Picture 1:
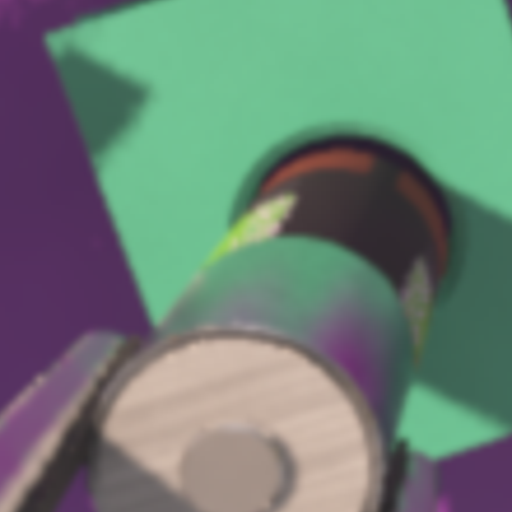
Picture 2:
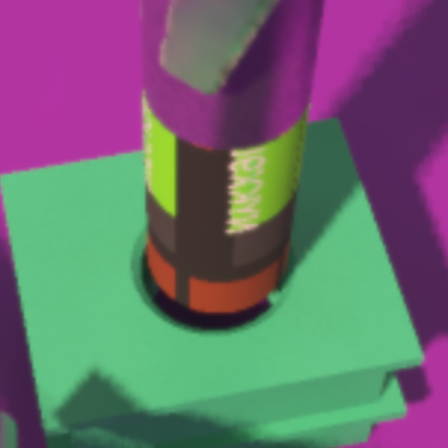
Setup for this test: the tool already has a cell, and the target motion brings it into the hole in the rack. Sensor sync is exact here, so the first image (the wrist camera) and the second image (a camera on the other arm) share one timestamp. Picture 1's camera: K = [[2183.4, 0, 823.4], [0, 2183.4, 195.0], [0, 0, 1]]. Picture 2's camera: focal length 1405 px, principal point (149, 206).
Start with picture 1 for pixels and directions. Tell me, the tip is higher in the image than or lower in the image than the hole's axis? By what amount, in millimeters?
Lower, 0.5 mm
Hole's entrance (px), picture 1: (348, 237)
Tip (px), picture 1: (345, 249)
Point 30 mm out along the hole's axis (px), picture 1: (328, 312)
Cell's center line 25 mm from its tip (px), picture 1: (312, 314)
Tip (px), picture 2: (217, 252)
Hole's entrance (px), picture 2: (213, 263)
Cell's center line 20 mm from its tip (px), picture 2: (222, 169)
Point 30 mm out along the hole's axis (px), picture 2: (219, 125)
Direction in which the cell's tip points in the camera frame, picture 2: [0.01, 0.52, 0.85]
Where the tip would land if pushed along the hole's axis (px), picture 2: (216, 264)
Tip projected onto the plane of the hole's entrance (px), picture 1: (347, 242)
